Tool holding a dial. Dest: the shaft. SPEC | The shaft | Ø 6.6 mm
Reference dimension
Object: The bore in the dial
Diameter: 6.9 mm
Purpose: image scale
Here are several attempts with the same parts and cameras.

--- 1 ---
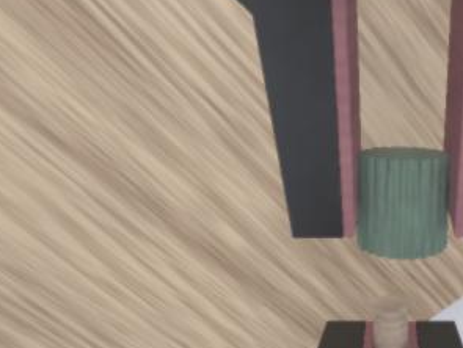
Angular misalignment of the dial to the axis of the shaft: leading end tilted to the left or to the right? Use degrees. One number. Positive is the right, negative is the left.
-1
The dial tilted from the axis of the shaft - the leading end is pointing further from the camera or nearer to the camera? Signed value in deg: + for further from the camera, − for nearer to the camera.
-7
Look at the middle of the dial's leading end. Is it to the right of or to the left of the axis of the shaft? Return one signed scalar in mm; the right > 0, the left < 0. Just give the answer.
2
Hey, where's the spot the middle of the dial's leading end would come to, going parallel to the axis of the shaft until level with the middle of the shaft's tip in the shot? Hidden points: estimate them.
(401, 301)

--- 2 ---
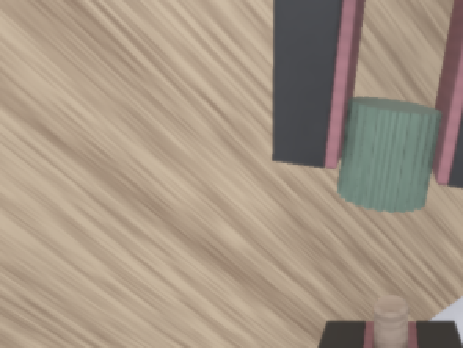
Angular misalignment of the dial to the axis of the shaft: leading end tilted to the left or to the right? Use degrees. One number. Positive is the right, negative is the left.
-9
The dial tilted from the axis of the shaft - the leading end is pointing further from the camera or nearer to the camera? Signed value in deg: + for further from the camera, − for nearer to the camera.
-2
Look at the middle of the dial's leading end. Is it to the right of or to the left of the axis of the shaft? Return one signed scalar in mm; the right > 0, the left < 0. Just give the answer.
-2
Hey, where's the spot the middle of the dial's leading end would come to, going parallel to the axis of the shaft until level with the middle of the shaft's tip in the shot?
(382, 292)

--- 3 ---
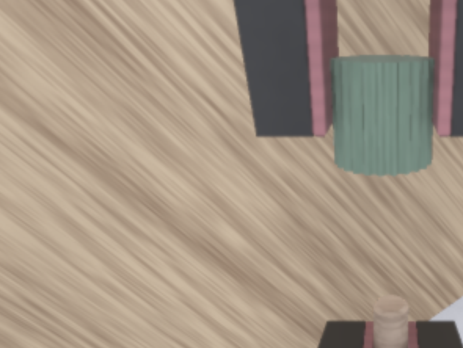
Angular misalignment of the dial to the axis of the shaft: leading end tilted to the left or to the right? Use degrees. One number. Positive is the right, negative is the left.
0
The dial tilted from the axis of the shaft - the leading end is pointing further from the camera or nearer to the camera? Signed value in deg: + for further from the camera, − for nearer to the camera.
0
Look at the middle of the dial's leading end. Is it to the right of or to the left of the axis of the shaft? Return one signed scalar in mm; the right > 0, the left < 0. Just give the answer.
-1
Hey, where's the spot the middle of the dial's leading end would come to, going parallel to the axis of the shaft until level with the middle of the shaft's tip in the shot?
(384, 304)

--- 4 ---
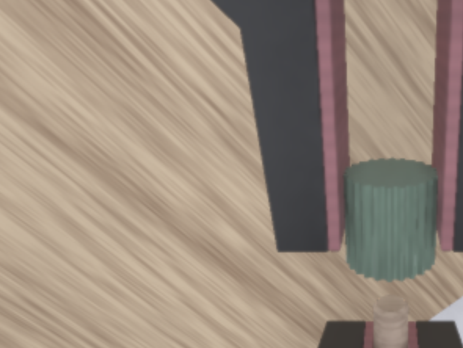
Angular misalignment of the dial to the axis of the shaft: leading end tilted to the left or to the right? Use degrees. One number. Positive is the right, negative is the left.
0
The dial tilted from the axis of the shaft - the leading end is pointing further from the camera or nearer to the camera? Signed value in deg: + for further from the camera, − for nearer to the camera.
0
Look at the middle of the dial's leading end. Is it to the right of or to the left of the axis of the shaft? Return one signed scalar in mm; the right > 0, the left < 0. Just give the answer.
0
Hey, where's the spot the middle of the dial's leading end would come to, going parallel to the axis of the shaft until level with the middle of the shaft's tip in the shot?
(390, 303)
